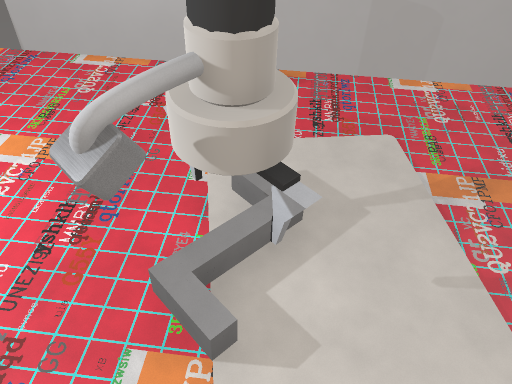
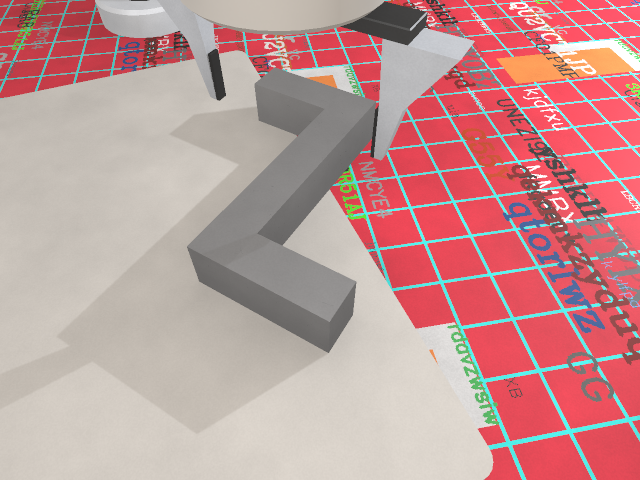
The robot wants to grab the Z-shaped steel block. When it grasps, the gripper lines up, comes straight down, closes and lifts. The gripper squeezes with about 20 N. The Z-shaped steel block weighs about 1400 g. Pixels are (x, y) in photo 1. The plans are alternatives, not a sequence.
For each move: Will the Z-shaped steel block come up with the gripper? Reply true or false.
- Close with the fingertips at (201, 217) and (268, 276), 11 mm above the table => true
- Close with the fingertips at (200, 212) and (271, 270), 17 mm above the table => true
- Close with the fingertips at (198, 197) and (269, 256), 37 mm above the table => false
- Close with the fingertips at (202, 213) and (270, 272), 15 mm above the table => true
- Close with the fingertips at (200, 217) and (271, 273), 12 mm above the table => true
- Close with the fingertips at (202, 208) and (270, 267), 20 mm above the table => true
